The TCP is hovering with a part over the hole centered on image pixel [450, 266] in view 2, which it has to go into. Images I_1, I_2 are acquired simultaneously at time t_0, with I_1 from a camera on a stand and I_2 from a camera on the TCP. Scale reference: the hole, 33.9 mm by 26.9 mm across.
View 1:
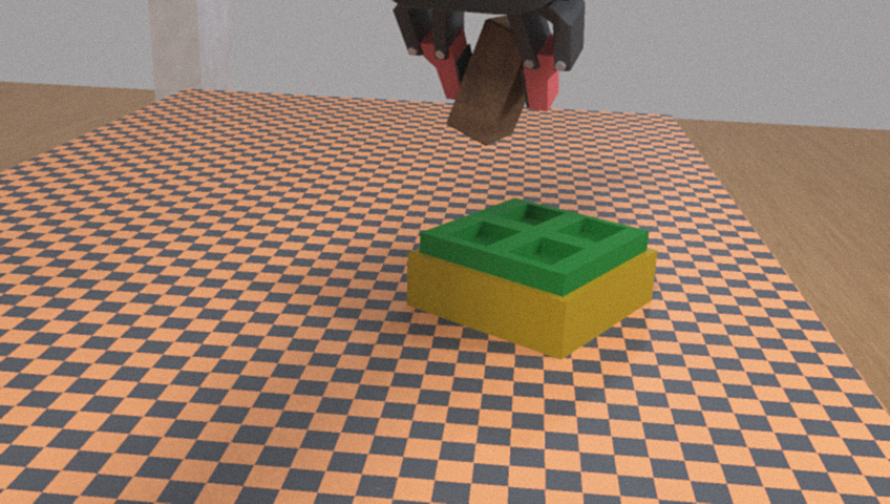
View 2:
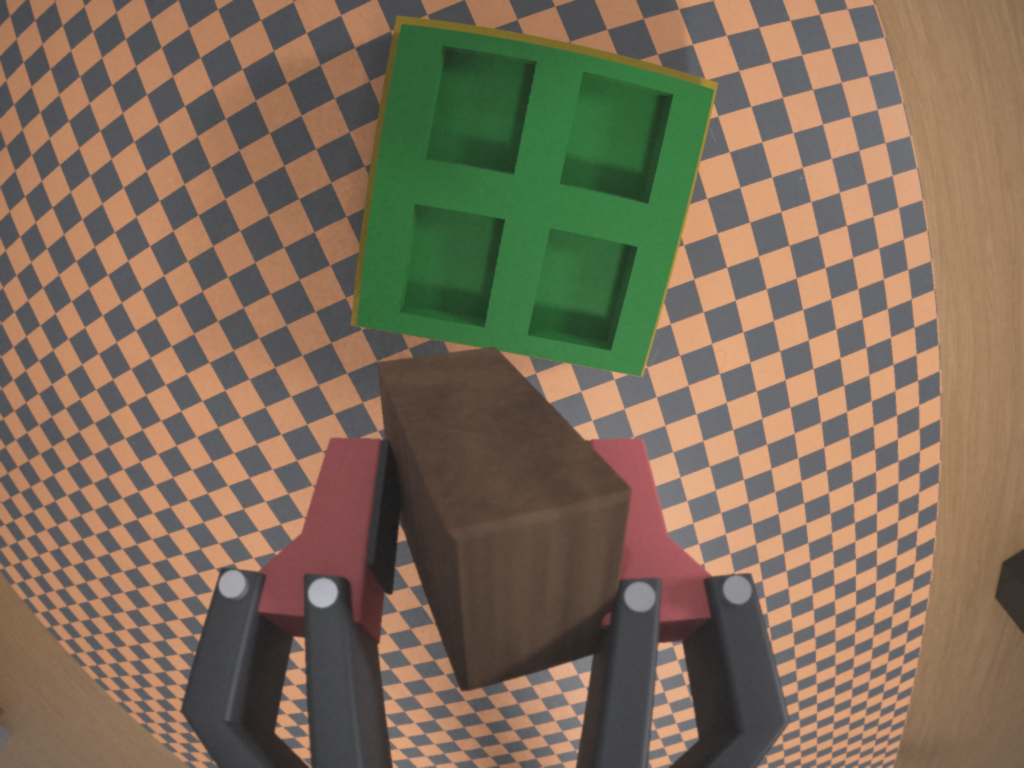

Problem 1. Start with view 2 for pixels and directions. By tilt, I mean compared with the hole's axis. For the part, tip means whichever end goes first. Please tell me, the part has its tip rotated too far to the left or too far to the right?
Too far to the left.
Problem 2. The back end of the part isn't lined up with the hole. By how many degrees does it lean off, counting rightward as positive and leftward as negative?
+19°
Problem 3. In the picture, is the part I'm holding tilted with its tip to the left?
Yes
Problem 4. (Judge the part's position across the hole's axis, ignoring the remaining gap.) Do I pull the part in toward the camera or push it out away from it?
Pull it in toward the camera, 18 mm.
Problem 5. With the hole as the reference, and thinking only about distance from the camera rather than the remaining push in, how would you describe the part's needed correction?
Closer to the camera
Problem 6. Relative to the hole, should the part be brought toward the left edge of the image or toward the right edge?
It should be brought toward the left edge.
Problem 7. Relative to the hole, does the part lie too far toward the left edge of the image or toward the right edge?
It lies too far toward the right edge.
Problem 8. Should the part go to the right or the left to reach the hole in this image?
The left
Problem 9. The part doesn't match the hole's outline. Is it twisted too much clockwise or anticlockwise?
anticlockwise
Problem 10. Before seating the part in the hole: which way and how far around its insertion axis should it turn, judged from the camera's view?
clockwise 11°
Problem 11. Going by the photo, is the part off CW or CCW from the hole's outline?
It's off 11° CCW.
